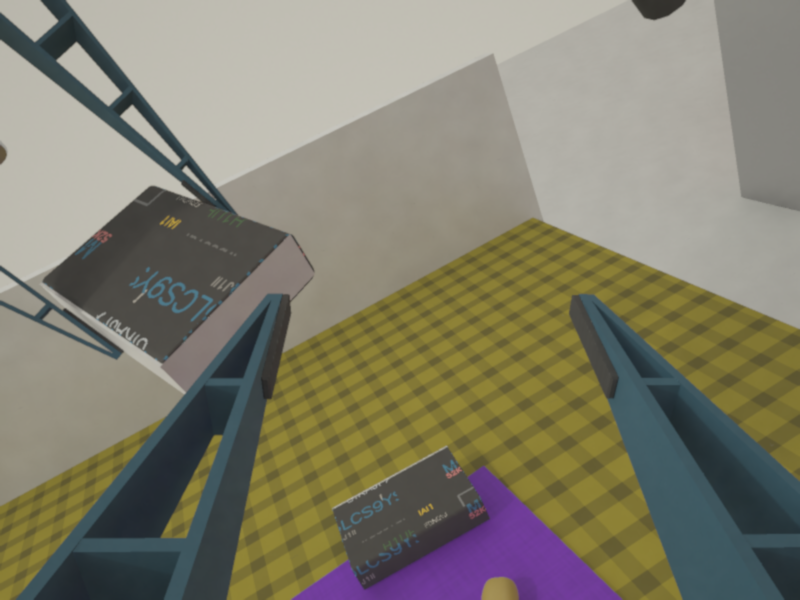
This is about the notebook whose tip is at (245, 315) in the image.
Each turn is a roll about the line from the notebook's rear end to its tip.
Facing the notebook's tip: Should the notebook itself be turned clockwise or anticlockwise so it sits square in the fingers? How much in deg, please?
Anticlockwise, 6°
